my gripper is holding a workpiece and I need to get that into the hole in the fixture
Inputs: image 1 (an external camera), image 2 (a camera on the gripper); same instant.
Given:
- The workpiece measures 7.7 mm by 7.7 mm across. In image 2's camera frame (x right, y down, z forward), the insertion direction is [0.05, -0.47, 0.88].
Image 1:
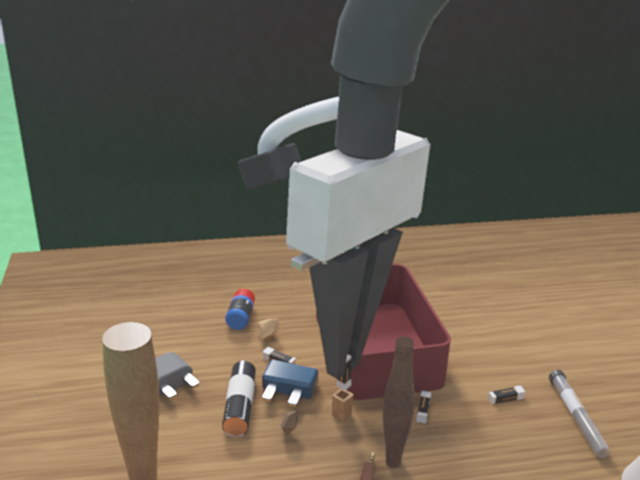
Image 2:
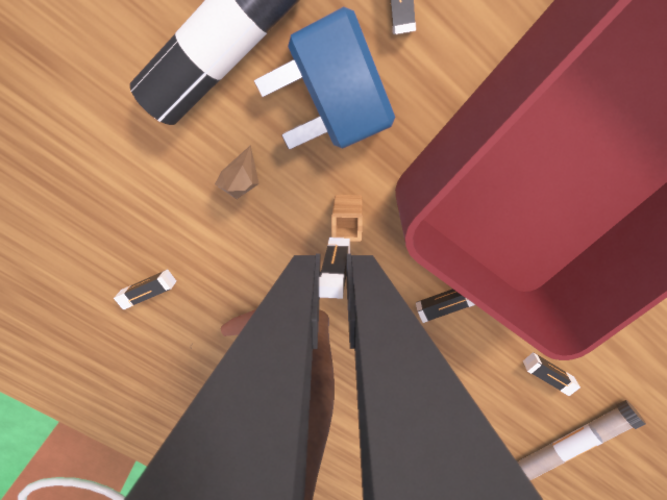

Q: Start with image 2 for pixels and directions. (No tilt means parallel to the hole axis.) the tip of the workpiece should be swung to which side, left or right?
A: left
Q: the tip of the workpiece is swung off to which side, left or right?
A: right
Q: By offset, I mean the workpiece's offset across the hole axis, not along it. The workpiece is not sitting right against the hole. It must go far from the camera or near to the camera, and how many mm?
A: Near to the camera, by 2.9 mm.
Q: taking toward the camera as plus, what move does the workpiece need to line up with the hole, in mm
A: +2.9 mm
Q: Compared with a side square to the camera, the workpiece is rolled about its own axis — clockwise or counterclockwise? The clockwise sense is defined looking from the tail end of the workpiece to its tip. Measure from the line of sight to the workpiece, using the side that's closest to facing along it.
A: Counterclockwise
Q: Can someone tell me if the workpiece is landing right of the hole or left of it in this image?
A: It's landing left of it.
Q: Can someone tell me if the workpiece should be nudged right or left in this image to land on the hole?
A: It should be nudged right.
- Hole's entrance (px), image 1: (342, 394)
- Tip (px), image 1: (344, 385)
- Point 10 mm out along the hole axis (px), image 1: (343, 385)
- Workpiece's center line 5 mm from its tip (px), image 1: (343, 381)
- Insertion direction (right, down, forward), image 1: [-0.02, 0.88, 0.48]
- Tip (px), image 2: (339, 247)
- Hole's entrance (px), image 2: (347, 227)
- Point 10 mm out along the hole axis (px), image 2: (346, 238)
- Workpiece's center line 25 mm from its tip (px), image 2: (332, 280)
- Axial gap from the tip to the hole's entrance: 12.2 mm
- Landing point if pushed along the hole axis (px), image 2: (340, 233)
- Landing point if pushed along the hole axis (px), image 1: (343, 397)
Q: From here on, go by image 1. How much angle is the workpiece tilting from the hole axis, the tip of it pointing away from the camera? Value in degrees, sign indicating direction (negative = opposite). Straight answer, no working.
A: +2
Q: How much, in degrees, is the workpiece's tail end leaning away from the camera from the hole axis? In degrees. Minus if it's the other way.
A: -2
